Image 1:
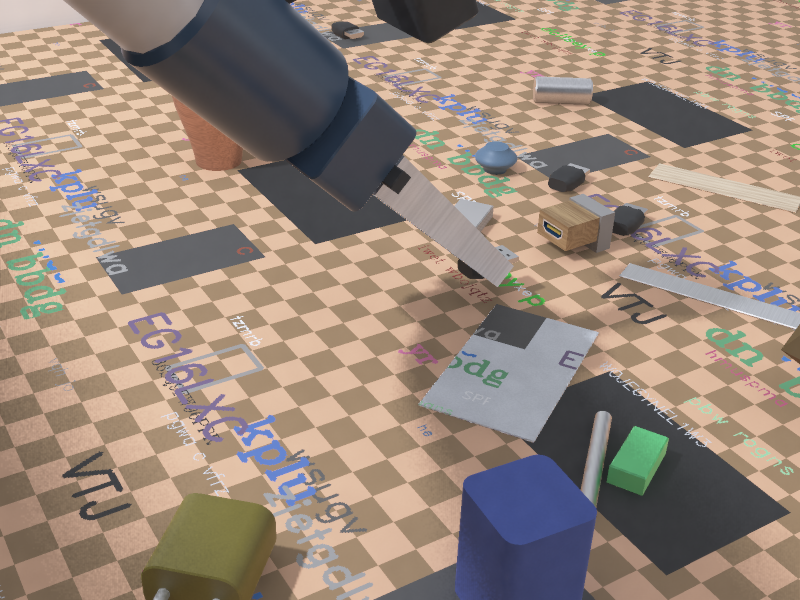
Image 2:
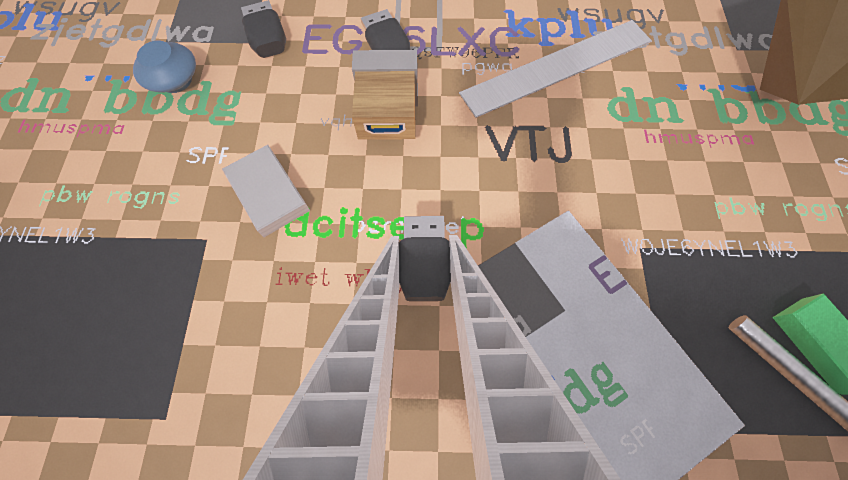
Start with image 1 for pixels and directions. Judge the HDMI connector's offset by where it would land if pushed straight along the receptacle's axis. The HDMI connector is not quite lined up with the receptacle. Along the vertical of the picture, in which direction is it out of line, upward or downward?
Downward
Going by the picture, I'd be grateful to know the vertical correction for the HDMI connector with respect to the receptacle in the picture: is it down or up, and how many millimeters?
Up, 5.6 mm
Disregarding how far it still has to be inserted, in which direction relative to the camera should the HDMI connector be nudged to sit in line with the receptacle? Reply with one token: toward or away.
away
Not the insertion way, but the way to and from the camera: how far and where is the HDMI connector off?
14.9 mm too close to the camera
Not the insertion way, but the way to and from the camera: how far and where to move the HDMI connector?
14.9 mm farther from the camera
